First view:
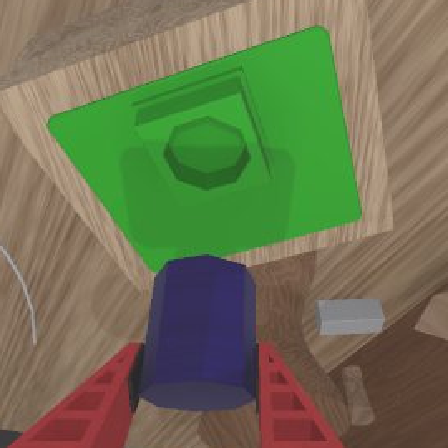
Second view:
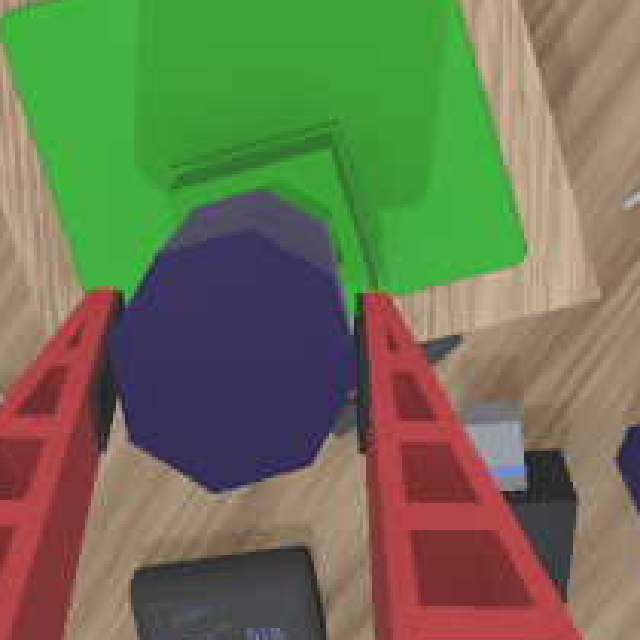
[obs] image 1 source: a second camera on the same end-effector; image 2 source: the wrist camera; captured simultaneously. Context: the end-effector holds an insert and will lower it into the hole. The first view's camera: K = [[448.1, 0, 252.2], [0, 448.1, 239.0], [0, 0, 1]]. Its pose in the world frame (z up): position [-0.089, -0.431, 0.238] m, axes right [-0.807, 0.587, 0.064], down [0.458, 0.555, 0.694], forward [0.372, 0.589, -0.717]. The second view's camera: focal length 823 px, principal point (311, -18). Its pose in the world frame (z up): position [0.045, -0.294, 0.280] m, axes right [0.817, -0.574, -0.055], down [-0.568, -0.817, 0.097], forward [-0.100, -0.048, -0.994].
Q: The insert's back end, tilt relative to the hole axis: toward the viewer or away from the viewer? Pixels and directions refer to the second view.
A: Toward

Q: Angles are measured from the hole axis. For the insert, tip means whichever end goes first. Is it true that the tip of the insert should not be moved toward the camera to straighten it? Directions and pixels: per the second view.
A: No

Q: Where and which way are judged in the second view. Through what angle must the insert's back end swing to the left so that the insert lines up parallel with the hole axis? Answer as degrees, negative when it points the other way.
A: +1

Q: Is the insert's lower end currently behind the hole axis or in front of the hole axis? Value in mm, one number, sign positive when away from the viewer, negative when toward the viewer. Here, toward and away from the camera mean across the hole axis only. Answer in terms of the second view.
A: -16.3
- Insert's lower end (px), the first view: (205, 280)
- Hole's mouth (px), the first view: (207, 156)
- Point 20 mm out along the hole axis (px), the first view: (206, 187)
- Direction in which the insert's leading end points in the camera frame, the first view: [0.00, -0.83, 0.56]
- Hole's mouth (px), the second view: (272, 251)
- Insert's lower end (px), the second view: (251, 284)
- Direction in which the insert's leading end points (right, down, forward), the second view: [-0.01, 0.11, 0.99]
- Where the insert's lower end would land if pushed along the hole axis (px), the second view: (277, 187)
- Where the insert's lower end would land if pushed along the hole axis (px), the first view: (206, 189)

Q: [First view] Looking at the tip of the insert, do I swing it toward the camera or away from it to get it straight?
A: Away

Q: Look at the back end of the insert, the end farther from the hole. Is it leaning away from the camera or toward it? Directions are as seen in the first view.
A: Away
